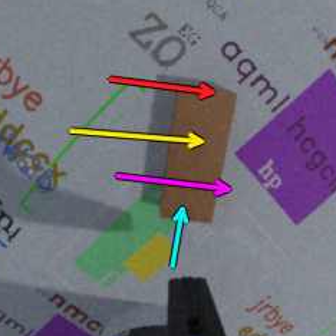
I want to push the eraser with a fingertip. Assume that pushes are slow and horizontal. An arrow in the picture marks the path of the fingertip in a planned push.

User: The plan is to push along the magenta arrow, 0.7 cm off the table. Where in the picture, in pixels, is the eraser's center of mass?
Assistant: [195, 153]

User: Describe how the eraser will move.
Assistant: It slides, and turns counterclockwise by about 55° (seen from above).
